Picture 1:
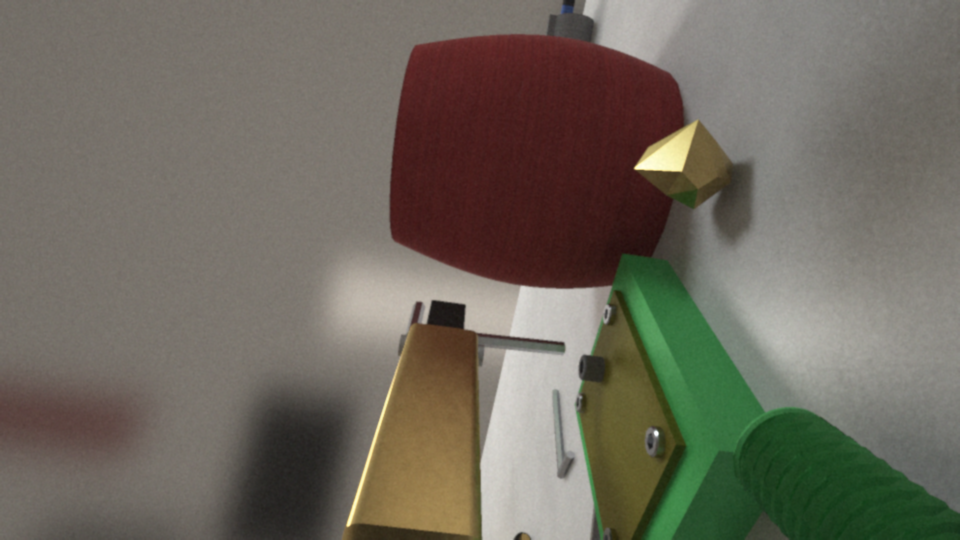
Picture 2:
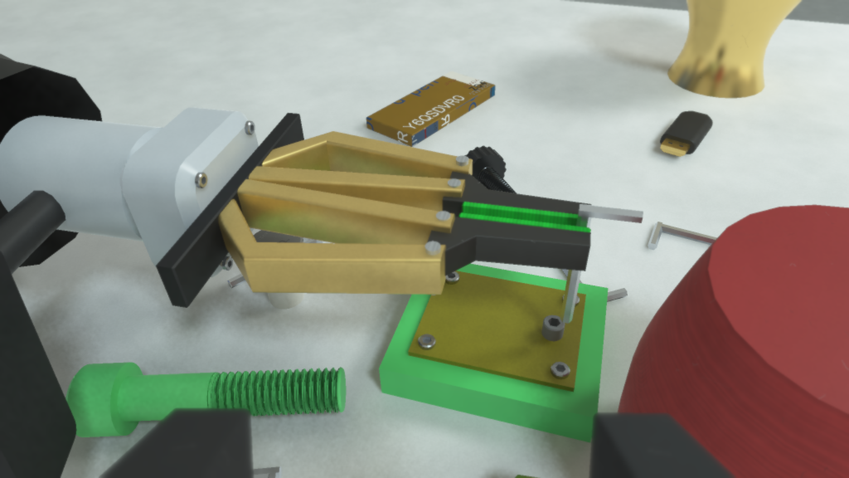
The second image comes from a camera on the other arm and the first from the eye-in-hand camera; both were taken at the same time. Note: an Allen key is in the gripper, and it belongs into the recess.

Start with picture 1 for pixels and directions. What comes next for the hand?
Twist the Allen key 4 degrees clockwise, as seen from its tail end. Shift the Allen key 4.8 mm down in the image and 1.1 mm toward the camera. Then guide it straight in.
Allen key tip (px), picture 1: (564, 348)
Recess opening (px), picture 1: (581, 367)
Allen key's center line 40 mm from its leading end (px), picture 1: (435, 335)
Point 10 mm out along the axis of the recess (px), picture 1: (549, 362)
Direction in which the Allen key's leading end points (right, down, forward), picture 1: [0.99, 0.11, 0.04]
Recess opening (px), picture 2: (554, 322)
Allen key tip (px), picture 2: (565, 319)
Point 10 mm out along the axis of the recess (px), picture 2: (557, 302)
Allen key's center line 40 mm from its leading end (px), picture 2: (582, 228)
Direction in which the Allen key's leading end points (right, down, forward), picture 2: [0.02, 0.79, 0.61]
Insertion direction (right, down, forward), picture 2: [0.02, 0.77, 0.63]
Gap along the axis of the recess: 5.6 mm
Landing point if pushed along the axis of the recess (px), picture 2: (563, 330)
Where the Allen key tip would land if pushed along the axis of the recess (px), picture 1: (582, 351)

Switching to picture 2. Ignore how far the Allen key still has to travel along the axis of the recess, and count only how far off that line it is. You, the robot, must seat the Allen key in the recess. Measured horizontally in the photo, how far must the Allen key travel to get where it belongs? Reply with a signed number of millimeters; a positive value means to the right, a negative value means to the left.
-3.9 mm
